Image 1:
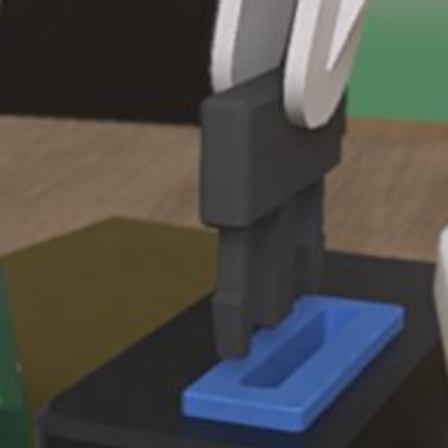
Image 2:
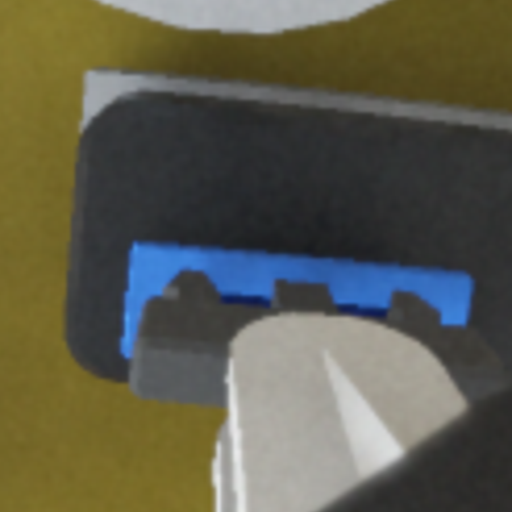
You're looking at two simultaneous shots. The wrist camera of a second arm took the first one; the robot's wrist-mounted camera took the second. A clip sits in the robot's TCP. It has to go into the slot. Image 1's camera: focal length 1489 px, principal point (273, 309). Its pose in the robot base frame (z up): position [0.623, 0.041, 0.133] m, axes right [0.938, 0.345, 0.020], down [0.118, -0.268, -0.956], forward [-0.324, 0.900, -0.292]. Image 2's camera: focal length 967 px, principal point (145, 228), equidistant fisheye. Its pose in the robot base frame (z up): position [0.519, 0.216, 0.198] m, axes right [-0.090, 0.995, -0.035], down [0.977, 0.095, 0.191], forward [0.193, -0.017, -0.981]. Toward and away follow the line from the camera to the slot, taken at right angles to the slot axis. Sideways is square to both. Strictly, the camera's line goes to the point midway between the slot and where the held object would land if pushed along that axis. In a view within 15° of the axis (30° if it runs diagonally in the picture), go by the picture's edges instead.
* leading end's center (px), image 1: (271, 321)
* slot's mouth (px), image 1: (303, 345)
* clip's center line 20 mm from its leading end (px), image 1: (275, 188)
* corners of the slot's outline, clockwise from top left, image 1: (235, 384), (326, 307), (360, 311), (275, 390)
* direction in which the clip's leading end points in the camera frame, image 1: [-0.03, 0.94, 0.33]
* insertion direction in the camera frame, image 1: [-0.02, 0.96, 0.29]
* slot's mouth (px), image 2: (300, 318)
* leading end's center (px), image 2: (298, 294)
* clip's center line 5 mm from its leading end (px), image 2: (301, 304)
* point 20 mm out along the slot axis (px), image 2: (319, 363)
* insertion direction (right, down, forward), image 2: [0.03, -0.19, 0.98]
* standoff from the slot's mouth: 3.5 mm
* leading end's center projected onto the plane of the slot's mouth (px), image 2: (295, 288)
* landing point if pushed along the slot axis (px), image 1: (270, 344)
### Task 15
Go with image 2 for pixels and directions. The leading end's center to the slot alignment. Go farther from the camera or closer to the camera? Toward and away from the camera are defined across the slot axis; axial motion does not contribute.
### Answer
farther
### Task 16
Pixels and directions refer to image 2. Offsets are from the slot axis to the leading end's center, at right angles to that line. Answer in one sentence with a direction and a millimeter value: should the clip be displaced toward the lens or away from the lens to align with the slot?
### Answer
It should be displaced 4.6 mm away from the lens.
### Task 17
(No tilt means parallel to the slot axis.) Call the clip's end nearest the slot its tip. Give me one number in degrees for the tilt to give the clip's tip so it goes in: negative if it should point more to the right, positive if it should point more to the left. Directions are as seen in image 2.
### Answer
+2.2°
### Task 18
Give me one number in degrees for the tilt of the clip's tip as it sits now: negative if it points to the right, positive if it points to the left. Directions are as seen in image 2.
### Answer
-2.2°
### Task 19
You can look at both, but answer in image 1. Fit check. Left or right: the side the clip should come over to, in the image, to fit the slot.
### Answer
Right
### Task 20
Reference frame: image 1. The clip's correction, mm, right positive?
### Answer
4.7 mm
